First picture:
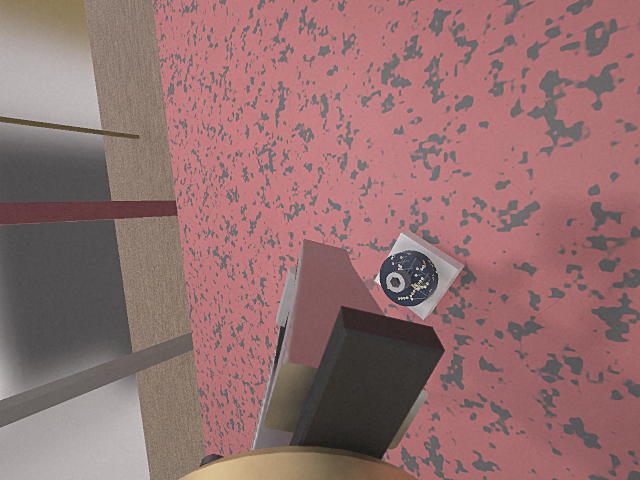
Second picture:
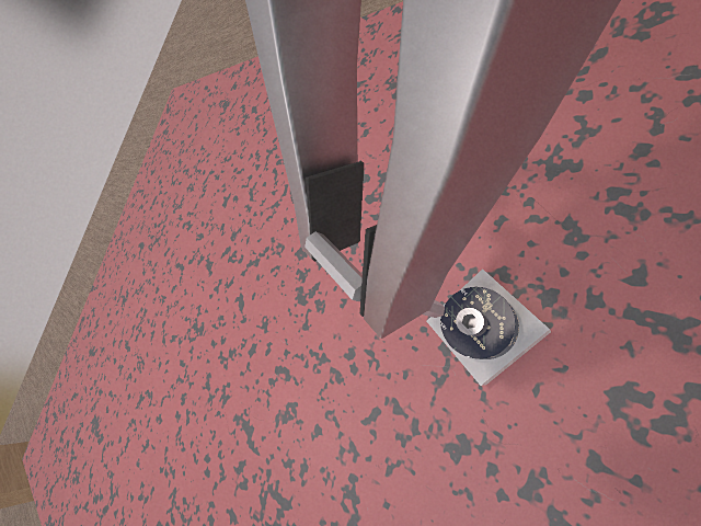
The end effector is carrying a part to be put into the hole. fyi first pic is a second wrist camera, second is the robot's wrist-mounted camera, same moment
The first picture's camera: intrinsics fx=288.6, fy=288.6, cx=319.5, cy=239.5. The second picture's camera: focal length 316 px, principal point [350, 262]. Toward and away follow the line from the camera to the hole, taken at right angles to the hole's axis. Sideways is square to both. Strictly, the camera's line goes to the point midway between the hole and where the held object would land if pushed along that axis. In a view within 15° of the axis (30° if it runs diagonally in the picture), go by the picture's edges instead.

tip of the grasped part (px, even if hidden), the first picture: [370, 283]
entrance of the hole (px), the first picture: [395, 282]
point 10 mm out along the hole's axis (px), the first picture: [388, 285]
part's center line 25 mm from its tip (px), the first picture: [345, 292]
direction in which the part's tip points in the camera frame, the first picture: [0.69, -0.10, 0.71]
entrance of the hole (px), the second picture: [469, 321]
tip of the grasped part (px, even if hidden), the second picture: [437, 309]
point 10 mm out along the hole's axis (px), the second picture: [464, 318]
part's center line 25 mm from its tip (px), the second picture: [416, 303]
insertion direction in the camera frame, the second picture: [0.55, 0.27, 0.79]
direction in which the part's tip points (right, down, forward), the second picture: [0.57, 0.23, 0.79]
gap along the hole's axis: 33 mm
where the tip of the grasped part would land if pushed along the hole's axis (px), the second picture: [457, 318]
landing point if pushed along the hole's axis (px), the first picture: [394, 273]

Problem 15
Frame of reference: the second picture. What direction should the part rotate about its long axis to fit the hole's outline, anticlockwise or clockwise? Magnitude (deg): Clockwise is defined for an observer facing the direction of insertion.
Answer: 6° clockwise

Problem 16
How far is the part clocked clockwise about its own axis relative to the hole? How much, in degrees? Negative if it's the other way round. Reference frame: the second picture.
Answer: -6

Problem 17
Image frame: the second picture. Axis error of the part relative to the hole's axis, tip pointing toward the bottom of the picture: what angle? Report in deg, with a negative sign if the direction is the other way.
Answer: -3

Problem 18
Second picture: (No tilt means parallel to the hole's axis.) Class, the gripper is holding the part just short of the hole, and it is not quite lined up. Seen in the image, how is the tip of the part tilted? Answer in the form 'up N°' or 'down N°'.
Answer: up 3°

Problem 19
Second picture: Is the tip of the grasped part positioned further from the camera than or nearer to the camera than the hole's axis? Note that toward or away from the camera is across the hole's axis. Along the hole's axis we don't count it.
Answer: further

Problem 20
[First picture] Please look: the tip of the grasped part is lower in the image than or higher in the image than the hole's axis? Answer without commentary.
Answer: higher

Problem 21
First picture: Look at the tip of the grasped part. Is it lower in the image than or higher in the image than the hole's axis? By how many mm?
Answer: 6 mm higher
